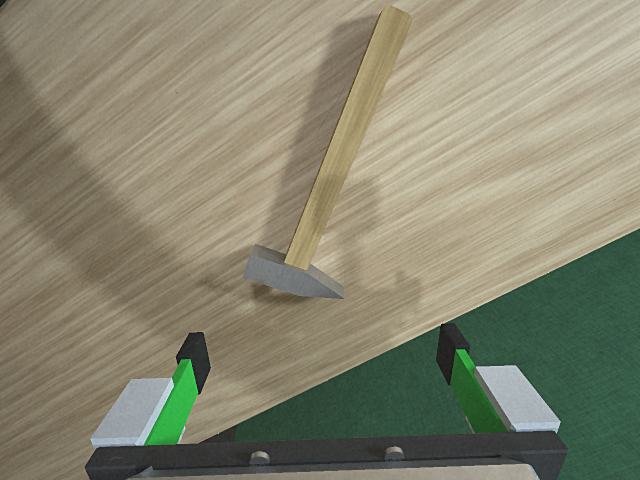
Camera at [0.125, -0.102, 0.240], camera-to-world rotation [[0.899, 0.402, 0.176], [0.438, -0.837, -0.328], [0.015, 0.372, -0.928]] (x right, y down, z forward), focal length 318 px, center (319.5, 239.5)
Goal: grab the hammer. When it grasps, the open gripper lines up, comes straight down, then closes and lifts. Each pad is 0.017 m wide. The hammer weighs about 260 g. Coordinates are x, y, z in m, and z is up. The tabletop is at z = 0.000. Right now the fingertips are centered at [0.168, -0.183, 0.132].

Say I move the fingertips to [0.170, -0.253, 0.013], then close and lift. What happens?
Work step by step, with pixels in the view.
Open fingertips: [228, 313] and [342, 309]
Their height above the table: 0.013 m
Way in: clear.
Between the pads: nothing. They close 0.007 m to the side of it.
Answer: The fingers miss it, and close on air.

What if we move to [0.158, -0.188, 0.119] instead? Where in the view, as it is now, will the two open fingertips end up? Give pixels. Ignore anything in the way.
[193, 332] and [404, 324]

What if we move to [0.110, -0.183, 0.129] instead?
[71, 294] and [313, 286]

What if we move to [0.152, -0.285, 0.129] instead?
[119, 476] and [303, 469]

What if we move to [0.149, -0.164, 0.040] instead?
[234, 222] and [380, 217]

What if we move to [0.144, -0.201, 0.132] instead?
[142, 360] and [367, 352]

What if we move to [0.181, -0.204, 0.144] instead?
[214, 416] and [446, 407]

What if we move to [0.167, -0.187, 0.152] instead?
[187, 393] and [450, 384]
